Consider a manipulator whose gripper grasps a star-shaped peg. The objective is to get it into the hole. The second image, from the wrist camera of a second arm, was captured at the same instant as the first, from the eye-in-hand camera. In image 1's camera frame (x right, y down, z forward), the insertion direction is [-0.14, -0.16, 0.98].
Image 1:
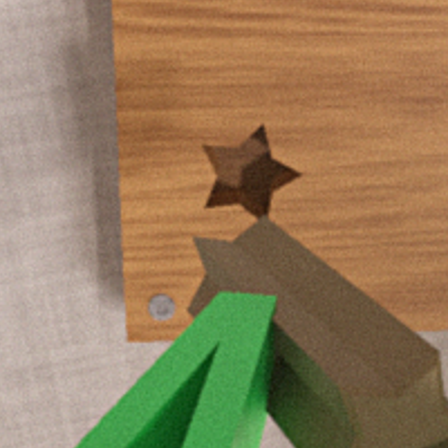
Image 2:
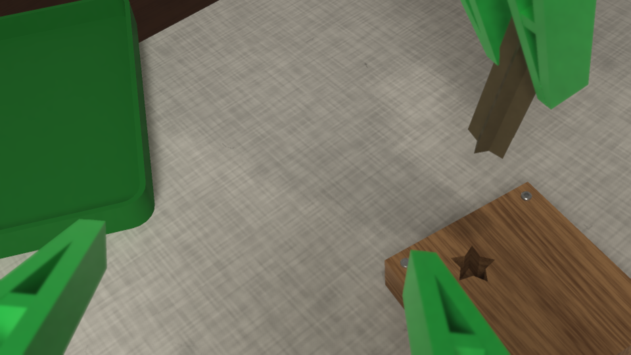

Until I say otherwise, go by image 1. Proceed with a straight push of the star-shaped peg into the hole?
No. Swing the star-shaped peg's tail end 13.4° left, pivoting on its tip. Roll it 5.9° counterclockwise, as seen from its tail end. Move the star-shaped peg 0.6 mm up in the image. Then guide it straight in.
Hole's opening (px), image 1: (247, 175)
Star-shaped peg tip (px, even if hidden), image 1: (239, 272)
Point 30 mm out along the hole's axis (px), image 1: (243, 210)
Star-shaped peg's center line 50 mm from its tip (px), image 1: (372, 404)
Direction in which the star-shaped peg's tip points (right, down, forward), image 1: [-0.36, -0.16, 0.92]
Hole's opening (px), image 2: (472, 264)
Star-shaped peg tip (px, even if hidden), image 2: (489, 140)
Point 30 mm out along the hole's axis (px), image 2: (480, 213)
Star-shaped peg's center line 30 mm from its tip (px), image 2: (517, 78)
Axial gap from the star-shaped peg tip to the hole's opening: 65.3 mm
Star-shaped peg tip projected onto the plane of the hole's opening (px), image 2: (471, 266)
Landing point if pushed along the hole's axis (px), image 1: (249, 180)

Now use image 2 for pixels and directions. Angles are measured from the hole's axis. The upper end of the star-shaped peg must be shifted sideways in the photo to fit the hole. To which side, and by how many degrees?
Left, 8.9°
